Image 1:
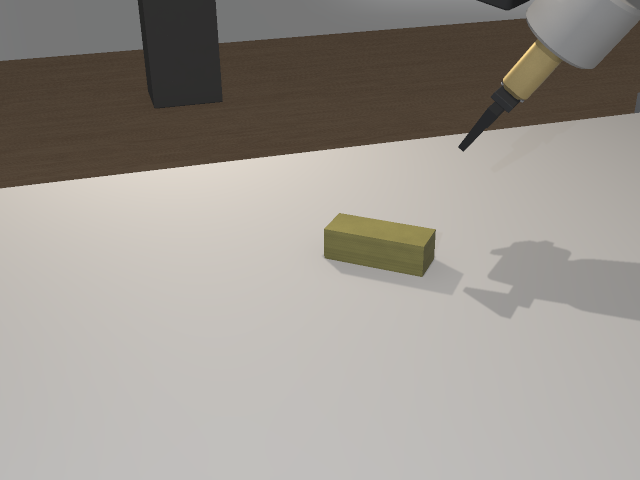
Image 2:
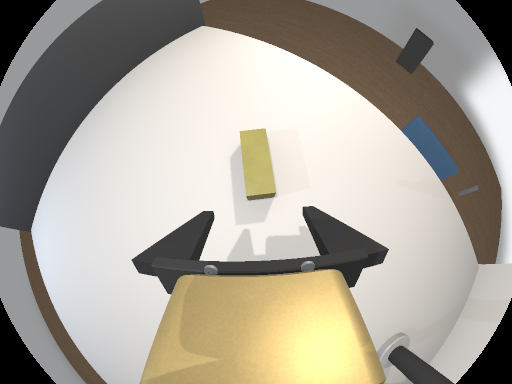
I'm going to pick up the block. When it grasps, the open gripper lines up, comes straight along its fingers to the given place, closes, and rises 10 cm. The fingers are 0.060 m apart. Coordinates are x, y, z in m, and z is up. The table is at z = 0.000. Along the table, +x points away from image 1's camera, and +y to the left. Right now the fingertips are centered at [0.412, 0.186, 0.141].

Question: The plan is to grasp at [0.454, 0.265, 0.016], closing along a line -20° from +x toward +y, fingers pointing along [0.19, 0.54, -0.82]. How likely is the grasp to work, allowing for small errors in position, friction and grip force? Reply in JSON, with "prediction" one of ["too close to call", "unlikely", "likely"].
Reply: {"prediction": "likely"}
